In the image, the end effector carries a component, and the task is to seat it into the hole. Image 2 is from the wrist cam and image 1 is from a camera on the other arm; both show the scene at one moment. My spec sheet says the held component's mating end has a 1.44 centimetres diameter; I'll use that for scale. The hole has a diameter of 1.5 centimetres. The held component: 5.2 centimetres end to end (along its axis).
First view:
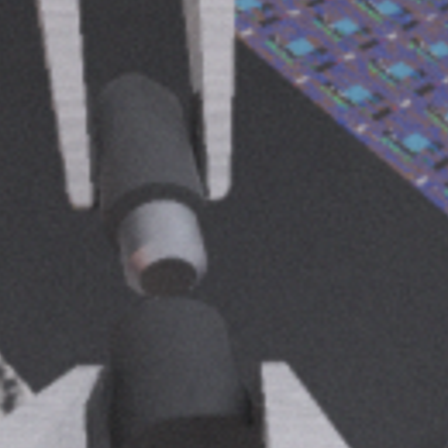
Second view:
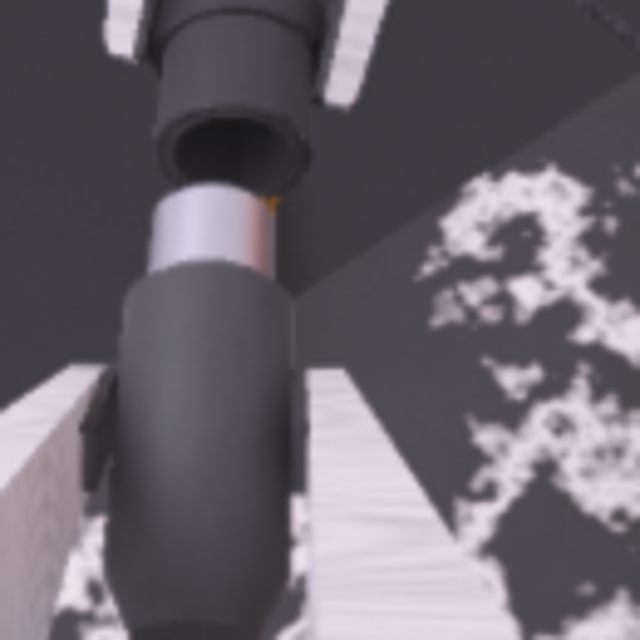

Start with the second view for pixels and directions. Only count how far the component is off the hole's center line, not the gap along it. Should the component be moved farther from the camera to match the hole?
Yes
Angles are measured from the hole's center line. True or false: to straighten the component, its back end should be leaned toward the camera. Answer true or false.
true
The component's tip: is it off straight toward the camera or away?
Toward, by 2°.
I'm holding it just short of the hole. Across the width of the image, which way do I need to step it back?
To the right.
